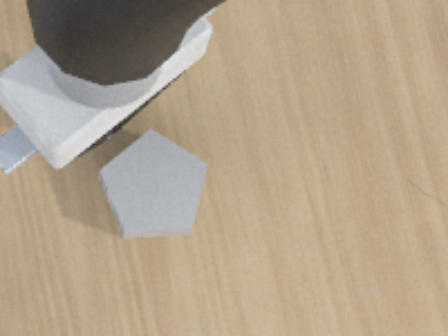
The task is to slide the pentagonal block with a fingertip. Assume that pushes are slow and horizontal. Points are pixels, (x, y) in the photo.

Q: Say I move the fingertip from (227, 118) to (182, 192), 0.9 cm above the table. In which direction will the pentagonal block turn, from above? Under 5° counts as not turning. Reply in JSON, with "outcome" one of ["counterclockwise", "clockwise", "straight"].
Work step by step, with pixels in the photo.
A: In the photo, it goes mostly down.
The center of mass is at (153, 188).
The push's line passes right of the center of mass.
Pushing down, right of the center of mass, turns it clockwise.
Answer: {"outcome": "clockwise"}
